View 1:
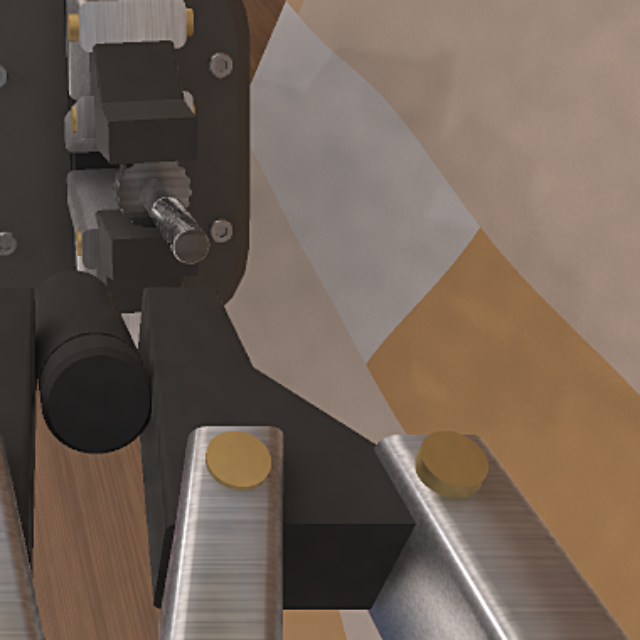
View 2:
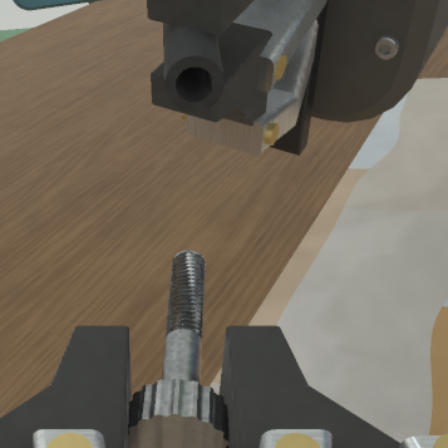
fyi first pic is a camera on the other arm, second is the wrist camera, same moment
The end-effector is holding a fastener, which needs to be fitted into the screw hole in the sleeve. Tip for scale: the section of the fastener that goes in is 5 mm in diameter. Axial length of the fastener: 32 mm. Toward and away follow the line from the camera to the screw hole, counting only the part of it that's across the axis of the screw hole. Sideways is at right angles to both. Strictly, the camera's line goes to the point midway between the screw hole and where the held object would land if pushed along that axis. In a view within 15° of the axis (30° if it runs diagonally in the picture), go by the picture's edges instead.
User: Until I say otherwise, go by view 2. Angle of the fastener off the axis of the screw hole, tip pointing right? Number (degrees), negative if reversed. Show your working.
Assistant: Tip at (188, 261)
30 mm back along its center line: (177, 431)
If it were straight, that would be at (198, 432)
The difference has a component of 21.0 px left
At about 8.64 px/mm, that's 21.0 / 8.64 = 2.4 mm
Its rear end leans asin(2.4 / 30) = 5° that way, so its tip points right
Answer: +5
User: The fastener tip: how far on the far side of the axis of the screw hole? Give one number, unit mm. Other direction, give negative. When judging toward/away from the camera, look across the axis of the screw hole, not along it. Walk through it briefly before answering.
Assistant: View 2: tip at (188, 261), screw hole at (194, 84)
View 1: tip at (191, 246), screw hole at (71, 312)
Let g be the gap along the axis, d the offset away from view 2's camera, and s the offset to the right in view 2
s ≈ -2.7 mm
In view 2 it looks 24.9 mm out along the axis: 0.45 g + 0.89 d + 0.02 s = 24.9
In view 1 it looks 17.2 mm across the axis (right is positive): 0.94 d - 0.33 s = 17.2
Solving: g = 21.1 mm, d = 17.3 mm
Answer: +17.3
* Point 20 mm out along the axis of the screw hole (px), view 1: (57, 264)
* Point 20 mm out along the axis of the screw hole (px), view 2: (200, 155)
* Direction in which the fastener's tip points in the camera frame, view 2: [0.08, -0.68, 0.73]
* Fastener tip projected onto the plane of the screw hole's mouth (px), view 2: (184, 180)
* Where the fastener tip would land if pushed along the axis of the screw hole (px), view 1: (234, 293)
